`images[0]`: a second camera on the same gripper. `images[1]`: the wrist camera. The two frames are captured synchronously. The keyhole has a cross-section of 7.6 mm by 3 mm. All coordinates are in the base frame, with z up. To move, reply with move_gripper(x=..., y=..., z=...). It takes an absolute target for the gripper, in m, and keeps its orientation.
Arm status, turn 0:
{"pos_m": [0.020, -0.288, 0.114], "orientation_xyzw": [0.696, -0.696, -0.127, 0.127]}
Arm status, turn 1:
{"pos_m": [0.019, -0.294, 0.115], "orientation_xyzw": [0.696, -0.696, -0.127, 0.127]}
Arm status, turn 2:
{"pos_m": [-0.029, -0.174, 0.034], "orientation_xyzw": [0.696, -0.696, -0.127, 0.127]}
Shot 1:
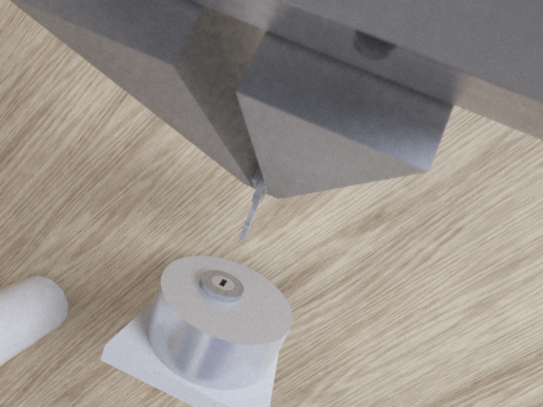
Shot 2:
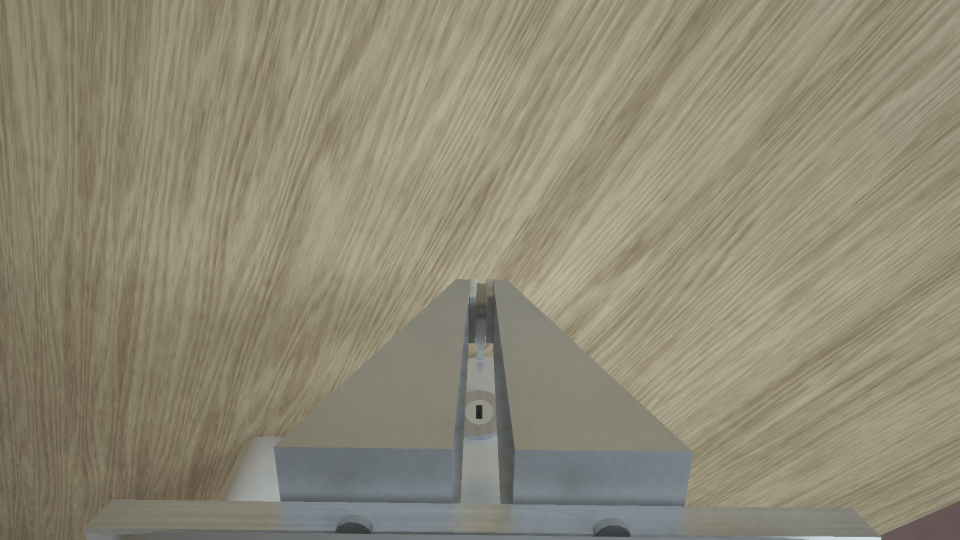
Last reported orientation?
[0.696, -0.696, -0.127, 0.127]

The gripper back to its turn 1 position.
move_gripper(x=0.019, y=-0.294, z=0.115)

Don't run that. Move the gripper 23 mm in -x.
move_gripper(x=-0.052, y=-0.174, z=0.034)
